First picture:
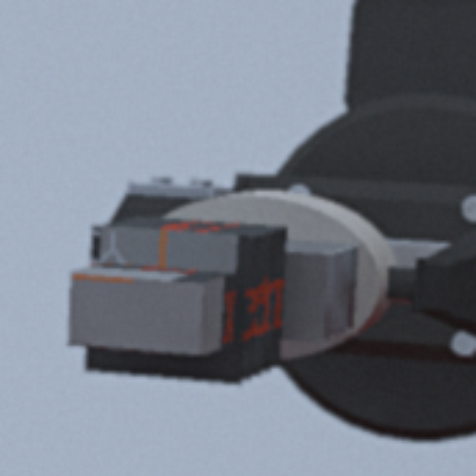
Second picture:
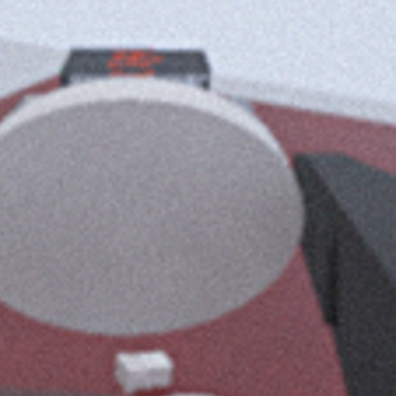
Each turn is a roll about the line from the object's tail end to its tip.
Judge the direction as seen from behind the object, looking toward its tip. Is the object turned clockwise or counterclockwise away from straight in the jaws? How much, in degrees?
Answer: 0°
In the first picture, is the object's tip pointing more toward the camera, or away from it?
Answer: toward
